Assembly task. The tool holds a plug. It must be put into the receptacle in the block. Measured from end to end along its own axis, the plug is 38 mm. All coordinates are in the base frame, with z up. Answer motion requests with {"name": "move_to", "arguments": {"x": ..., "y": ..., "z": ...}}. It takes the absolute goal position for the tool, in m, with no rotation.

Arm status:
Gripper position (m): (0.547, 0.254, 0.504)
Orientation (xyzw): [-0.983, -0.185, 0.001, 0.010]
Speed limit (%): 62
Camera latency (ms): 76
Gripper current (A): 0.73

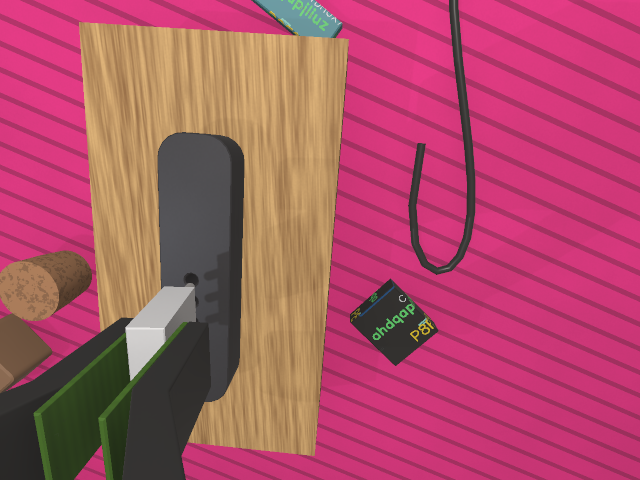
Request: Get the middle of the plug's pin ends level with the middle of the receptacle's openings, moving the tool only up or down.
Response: {"name": "move_to", "arguments": {"x": 0.547, "y": 0.254, "z": 0.498}}
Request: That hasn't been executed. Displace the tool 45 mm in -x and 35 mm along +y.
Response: {"name": "move_to", "arguments": {"x": 0.502, "y": 0.289, "z": 0.504}}
